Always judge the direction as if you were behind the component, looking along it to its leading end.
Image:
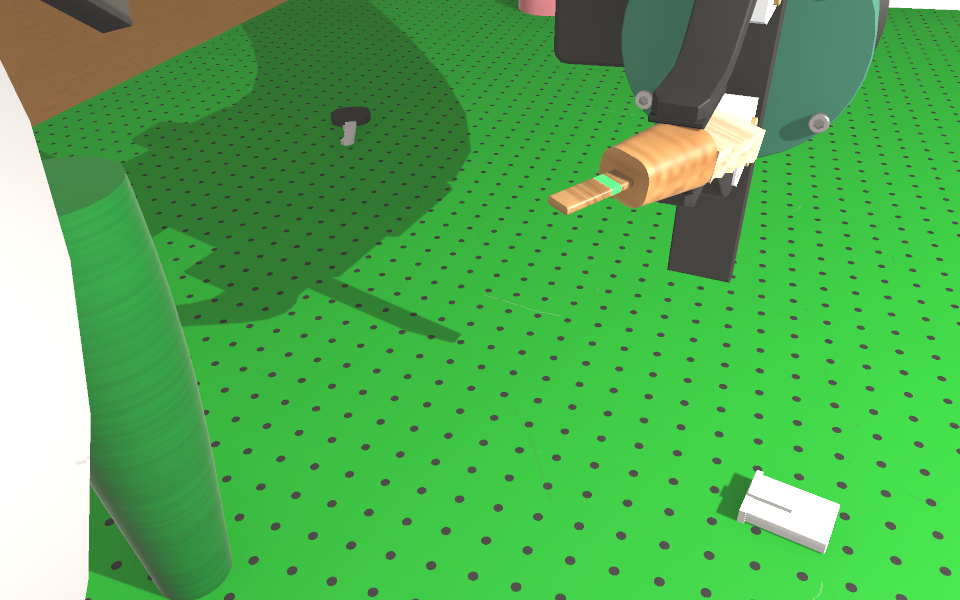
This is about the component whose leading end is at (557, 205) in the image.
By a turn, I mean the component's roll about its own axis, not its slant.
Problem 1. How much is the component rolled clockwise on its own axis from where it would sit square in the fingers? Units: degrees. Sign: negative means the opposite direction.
-7.3
